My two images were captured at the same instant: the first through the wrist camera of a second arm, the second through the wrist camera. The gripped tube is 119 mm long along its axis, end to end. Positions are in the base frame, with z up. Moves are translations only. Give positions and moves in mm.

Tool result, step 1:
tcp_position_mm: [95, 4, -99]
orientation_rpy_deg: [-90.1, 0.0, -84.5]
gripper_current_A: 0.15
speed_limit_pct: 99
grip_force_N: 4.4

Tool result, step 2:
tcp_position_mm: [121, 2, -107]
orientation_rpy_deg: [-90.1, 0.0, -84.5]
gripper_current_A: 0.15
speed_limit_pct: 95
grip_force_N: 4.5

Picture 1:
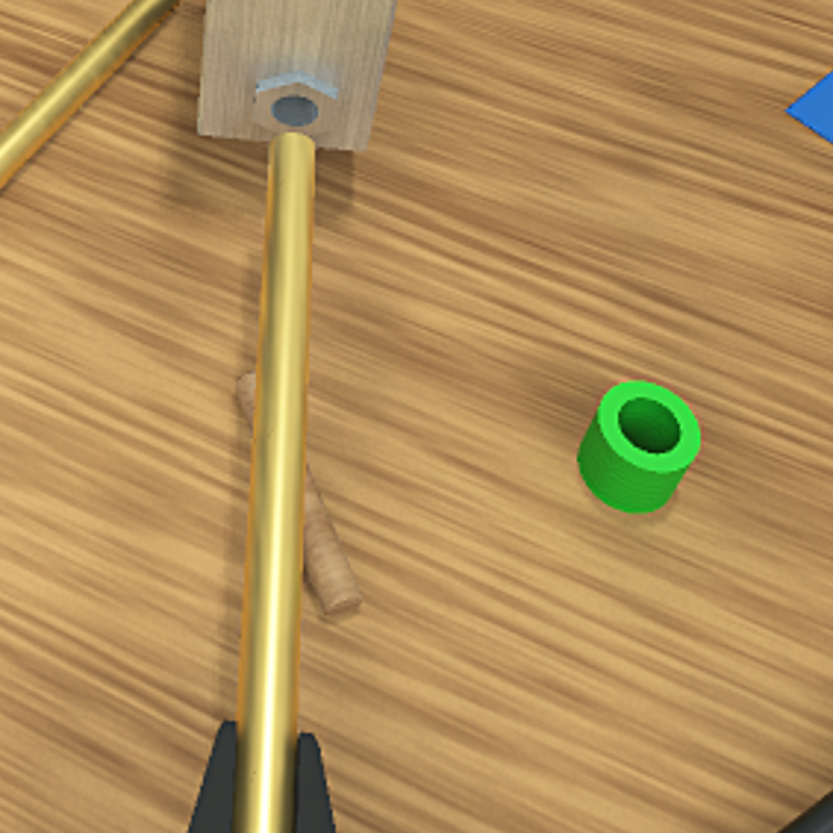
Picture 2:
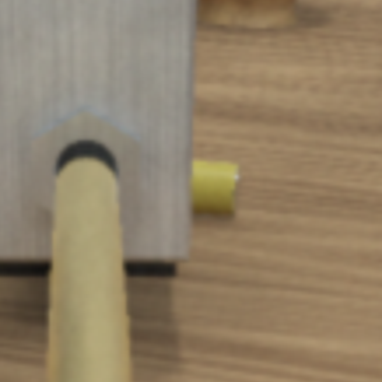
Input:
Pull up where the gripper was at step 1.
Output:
[95, 4, -99]
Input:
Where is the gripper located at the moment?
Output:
[121, 2, -107]
